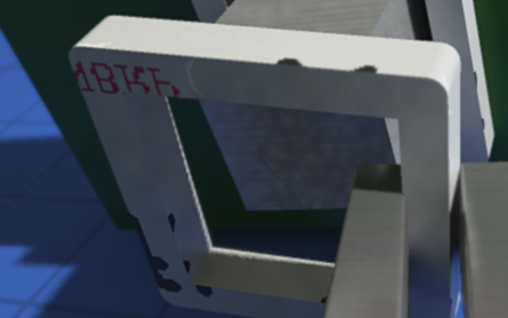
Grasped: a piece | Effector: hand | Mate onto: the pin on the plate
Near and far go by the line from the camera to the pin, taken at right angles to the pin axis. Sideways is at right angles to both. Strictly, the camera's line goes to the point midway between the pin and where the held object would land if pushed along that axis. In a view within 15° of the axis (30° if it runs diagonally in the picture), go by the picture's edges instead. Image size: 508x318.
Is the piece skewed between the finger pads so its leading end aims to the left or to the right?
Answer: right
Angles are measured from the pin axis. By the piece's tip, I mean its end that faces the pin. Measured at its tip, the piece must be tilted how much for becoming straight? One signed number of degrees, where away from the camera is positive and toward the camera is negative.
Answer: +1.5°
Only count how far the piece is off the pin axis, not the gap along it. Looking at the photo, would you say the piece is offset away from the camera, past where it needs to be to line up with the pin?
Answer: No
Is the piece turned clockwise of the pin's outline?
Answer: Yes.
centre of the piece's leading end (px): (299, 175)
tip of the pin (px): (299, 136)
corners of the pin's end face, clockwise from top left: (181, 60), (365, 45), (407, 206), (246, 210)
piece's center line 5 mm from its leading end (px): (283, 205)
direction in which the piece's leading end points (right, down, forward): [0.20, -0.65, 0.73]
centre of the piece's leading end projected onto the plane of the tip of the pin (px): (318, 138)
